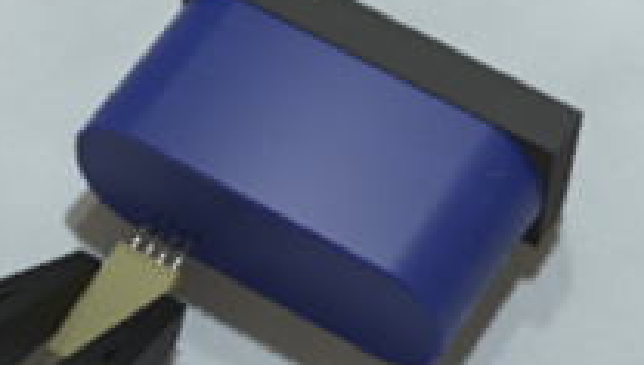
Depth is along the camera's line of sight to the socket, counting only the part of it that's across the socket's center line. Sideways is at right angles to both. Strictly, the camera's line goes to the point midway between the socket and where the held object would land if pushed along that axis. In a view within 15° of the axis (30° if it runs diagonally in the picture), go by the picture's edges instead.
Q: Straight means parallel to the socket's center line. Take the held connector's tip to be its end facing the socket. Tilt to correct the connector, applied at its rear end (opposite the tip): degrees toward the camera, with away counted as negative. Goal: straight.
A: 9°
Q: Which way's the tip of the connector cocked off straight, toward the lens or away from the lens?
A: Toward
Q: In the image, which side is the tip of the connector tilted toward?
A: Left
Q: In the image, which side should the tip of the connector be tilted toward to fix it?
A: Right
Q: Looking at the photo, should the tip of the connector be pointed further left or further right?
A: It should be pointed further right.
